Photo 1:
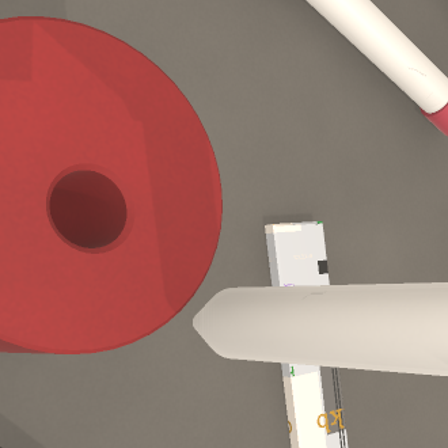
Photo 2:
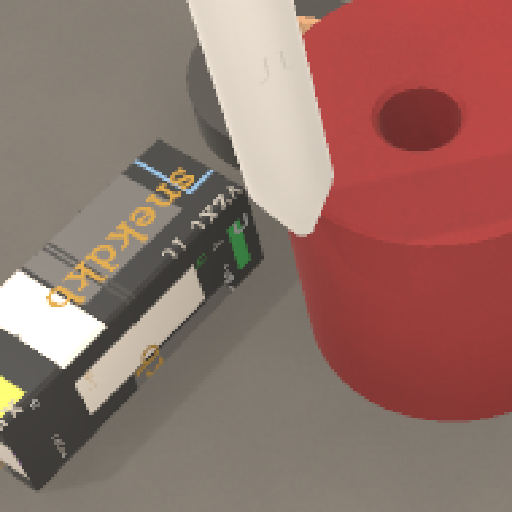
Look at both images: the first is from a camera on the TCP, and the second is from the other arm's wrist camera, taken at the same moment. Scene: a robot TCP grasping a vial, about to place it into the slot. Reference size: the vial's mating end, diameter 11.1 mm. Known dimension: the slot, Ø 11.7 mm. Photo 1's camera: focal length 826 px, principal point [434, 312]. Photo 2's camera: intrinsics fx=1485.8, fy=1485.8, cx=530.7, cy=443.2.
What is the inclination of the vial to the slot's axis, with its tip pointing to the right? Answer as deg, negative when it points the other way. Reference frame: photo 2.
2

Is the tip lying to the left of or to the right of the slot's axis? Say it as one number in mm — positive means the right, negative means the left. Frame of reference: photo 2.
-18

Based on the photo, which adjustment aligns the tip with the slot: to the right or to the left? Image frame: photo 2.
right

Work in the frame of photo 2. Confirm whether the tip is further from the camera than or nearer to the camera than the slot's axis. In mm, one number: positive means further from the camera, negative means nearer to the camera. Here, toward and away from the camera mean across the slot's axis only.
-17
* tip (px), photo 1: [200, 322]
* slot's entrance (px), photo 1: [92, 208]
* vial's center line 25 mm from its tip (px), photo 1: [293, 324]
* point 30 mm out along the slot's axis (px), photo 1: [199, 182]
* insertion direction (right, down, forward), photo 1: [-0.73, 0.02, 0.68]
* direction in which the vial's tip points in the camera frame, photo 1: [-0.73, -0.01, 0.68]
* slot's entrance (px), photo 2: [419, 114]
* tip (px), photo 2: [303, 227]
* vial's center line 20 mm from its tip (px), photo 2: [275, 124]
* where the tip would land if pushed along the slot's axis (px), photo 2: [303, 228]
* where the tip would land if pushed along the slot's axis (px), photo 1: [199, 322]

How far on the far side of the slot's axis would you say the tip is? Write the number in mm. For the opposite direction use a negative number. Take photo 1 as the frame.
15

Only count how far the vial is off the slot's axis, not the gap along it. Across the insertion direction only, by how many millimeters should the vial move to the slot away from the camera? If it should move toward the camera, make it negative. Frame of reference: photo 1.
-15 mm

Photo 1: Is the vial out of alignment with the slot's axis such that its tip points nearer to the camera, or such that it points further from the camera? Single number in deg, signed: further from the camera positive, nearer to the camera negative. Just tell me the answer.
0

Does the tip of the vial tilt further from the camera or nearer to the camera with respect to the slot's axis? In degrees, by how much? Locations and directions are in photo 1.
0°
